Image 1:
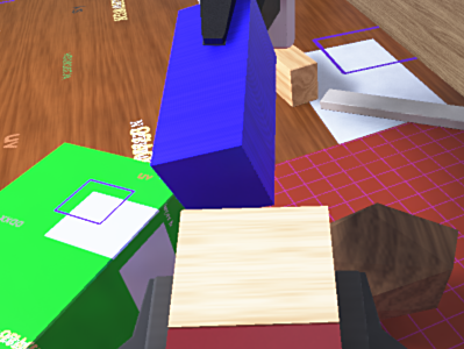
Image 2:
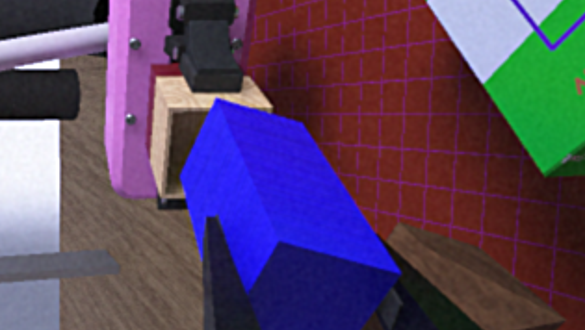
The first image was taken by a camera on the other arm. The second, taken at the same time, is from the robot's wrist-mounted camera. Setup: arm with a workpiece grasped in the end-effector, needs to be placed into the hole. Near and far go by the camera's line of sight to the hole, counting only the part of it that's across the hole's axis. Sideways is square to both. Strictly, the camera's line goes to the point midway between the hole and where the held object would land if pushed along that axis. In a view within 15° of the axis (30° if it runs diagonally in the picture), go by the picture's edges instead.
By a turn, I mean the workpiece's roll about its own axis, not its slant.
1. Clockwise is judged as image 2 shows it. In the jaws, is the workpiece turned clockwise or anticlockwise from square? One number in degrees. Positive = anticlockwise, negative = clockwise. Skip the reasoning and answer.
-17

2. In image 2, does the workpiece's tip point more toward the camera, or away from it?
Away
